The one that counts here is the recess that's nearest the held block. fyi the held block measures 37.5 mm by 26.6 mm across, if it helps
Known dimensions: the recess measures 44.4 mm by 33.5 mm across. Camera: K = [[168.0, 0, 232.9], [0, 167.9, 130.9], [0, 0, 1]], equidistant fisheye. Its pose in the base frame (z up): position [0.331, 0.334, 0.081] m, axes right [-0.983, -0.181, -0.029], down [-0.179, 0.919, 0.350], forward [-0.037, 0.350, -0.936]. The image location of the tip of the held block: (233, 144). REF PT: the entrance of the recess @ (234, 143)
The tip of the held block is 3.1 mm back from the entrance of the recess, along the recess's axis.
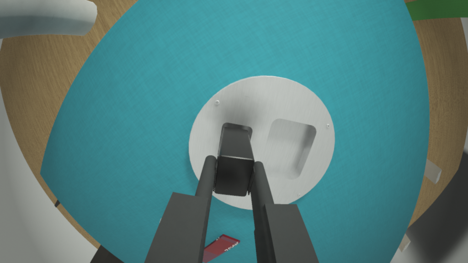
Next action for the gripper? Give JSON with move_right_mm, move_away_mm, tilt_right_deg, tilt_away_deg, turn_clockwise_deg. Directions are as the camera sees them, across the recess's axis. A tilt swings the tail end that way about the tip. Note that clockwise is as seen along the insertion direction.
{"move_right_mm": 1.2, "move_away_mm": 0.1, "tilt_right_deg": -2, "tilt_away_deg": 0, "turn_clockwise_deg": 2}
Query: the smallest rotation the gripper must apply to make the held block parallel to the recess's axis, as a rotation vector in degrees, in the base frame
[0, 2, 0]
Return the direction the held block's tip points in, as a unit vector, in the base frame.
[0.03, 0.00, -1.00]
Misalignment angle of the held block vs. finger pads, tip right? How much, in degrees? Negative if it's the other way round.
0
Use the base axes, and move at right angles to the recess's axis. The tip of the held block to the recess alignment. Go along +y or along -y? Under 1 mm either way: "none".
none
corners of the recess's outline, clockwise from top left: (222, 121), (253, 127), (245, 162), (216, 157)
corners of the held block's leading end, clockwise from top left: (223, 127), (247, 130), (242, 159), (220, 156)
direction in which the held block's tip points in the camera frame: [0.00, -0.35, 0.94]
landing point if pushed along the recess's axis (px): (233, 142)
